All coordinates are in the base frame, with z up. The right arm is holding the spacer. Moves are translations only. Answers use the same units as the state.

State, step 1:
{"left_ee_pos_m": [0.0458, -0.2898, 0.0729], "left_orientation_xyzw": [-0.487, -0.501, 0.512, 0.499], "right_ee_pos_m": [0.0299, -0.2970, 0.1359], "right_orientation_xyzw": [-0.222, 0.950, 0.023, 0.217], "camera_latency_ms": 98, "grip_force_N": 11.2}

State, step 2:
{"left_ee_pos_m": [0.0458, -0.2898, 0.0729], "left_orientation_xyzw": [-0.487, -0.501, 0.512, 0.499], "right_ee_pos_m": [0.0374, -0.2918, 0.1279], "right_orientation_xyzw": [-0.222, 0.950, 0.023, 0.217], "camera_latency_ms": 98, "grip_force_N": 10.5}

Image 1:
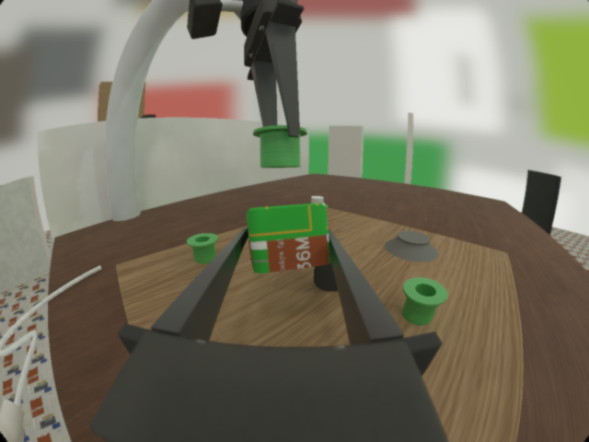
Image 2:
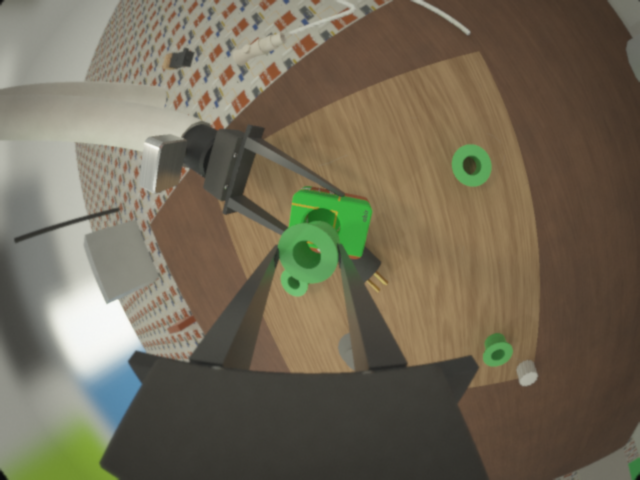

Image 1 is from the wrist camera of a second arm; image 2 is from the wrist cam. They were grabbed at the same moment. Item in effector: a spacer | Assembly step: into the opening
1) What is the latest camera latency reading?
98 ms

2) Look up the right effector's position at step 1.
[0.0299, -0.2970, 0.1359]
